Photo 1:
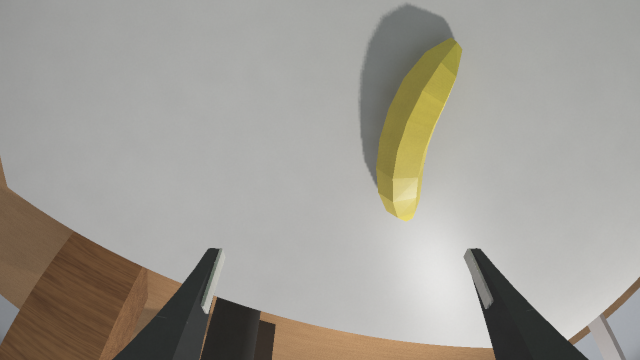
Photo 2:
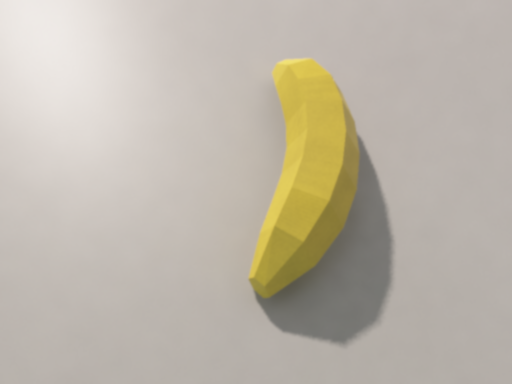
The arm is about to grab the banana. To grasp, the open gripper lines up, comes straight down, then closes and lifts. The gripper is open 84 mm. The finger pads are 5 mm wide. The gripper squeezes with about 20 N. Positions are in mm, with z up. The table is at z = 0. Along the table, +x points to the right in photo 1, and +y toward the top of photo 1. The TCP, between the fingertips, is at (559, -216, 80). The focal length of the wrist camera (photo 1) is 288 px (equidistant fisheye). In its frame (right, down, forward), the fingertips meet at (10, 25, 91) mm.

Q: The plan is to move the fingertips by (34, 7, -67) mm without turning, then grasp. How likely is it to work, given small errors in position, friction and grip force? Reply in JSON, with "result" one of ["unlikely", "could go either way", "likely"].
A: {"result": "could go either way"}
